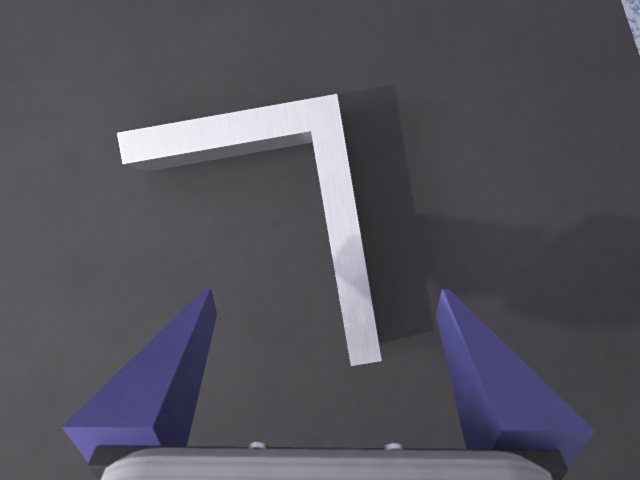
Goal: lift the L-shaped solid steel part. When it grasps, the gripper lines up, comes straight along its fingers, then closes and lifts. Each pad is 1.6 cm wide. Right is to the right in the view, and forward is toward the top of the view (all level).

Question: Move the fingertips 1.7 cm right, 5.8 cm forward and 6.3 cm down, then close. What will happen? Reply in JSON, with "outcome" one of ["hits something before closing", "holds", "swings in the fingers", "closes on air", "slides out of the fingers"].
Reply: {"outcome": "holds"}

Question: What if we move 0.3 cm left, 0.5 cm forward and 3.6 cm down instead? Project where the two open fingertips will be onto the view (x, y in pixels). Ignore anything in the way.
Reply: (228, 278) and (413, 278)

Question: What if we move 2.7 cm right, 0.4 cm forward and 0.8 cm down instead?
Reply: (281, 287) and (497, 288)

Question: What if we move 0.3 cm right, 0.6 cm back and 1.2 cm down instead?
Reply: (229, 310) and (439, 311)

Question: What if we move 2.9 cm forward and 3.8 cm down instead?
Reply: (234, 228) and (418, 228)

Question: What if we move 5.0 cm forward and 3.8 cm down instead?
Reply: (234, 187) and (418, 187)

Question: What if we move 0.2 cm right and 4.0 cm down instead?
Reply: (239, 286) and (420, 286)

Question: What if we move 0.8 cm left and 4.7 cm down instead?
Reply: (223, 284) and (398, 284)

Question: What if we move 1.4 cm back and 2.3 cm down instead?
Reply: (228, 322) and (425, 322)
